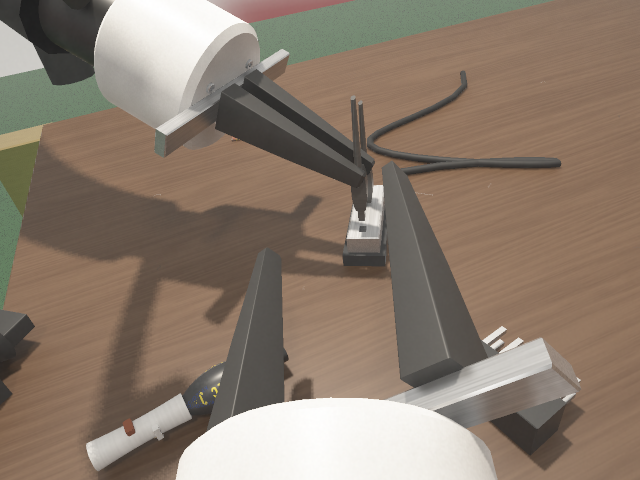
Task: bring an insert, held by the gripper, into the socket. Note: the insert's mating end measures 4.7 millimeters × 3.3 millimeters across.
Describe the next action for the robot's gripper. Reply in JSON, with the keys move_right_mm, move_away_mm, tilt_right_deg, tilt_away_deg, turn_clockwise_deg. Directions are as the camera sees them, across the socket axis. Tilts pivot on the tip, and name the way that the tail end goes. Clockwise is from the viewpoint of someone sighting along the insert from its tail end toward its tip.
{"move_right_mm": 0.0, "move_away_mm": 0.3, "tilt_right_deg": 0, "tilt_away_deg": 0, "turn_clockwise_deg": 0}

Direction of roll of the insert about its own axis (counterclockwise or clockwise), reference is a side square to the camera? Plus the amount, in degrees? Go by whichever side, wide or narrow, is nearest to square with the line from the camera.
Unclear from this view: probably between 27 deg clockwise and 18 deg counterclockwise. A closer look or another angle would help.

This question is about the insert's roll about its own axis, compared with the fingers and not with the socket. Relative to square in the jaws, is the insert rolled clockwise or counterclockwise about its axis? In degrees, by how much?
Hard to tell from this view: probably between 7 deg counterclockwise and 52 deg counterclockwise. I'd look again from closer, or from another side.
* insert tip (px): (362,218)
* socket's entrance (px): (362,229)
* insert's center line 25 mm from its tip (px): (358,177)
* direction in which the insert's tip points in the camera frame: [0.11, 0.79, 0.60]
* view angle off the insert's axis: 55 deg
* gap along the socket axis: 7.0 mm
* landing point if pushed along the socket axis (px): (362,229)
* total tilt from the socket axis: 0 deg
